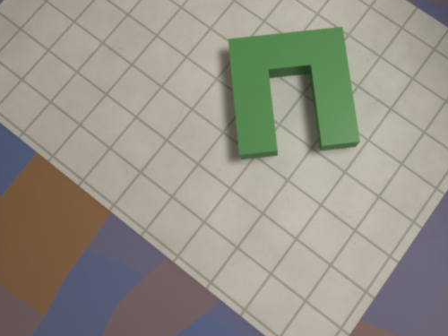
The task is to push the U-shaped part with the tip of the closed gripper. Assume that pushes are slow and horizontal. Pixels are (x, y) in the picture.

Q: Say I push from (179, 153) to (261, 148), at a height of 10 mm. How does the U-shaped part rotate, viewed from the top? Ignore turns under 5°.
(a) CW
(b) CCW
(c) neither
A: b
